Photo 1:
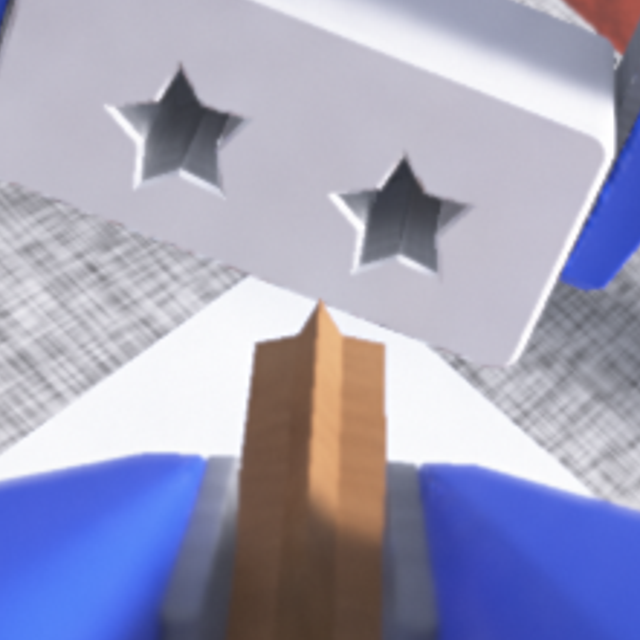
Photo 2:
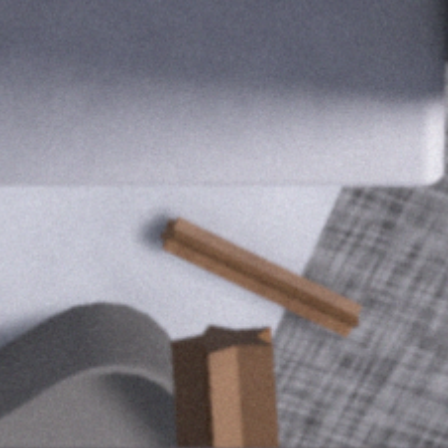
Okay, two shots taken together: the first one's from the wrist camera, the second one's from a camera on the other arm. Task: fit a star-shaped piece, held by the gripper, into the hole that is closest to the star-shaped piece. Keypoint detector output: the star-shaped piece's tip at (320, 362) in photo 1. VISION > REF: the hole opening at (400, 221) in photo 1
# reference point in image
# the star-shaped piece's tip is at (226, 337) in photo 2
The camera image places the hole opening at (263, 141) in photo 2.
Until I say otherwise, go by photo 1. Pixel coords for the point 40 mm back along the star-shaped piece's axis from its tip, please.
(307, 587)

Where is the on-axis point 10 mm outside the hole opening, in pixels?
(389, 268)

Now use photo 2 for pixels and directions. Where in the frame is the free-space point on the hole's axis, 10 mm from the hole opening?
(262, 239)

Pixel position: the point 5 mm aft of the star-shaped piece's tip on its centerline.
(229, 385)

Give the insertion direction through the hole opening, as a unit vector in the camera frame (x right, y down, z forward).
[0.00, -0.99, -0.14]

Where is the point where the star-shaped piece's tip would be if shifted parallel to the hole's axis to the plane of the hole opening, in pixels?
(227, 129)

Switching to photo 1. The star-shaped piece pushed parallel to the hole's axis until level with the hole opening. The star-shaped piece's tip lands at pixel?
(349, 251)

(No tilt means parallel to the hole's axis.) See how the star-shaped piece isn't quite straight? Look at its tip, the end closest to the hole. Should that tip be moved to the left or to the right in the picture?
Right

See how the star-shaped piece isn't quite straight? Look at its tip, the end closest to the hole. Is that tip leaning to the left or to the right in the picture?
Left

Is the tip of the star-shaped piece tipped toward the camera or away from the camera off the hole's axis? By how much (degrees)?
away, 6°

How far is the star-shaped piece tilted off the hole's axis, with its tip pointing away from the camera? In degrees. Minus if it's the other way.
6

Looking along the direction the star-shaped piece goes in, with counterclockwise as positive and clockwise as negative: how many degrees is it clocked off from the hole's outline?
2°

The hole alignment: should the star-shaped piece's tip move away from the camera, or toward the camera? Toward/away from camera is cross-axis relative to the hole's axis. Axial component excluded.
toward

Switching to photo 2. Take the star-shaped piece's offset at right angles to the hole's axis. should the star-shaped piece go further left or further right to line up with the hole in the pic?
further right

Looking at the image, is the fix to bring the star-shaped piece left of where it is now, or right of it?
The fix is to bring it right.
